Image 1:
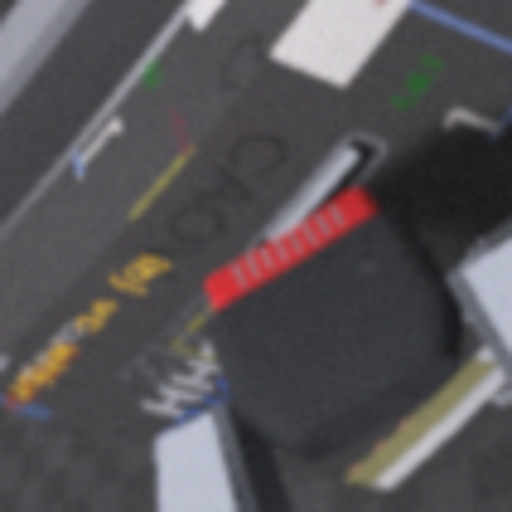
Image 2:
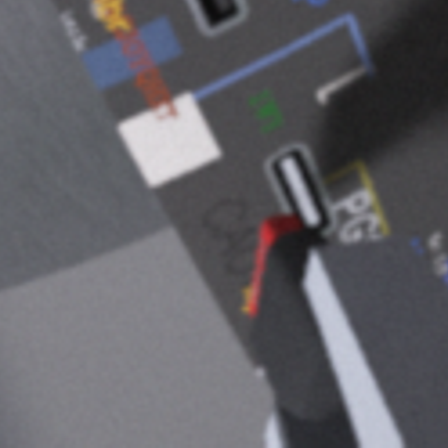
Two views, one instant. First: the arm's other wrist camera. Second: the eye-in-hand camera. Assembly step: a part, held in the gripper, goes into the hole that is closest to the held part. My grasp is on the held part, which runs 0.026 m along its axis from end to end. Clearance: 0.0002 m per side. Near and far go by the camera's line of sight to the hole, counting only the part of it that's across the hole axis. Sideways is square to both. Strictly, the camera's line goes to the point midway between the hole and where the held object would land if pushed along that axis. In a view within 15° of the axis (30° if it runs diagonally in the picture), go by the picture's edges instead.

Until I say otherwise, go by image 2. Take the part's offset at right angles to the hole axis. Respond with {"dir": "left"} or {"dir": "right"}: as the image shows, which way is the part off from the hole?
{"dir": "left"}
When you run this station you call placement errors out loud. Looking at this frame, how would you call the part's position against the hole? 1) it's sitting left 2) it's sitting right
1
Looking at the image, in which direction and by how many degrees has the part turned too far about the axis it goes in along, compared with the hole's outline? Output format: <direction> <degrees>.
clockwise 25
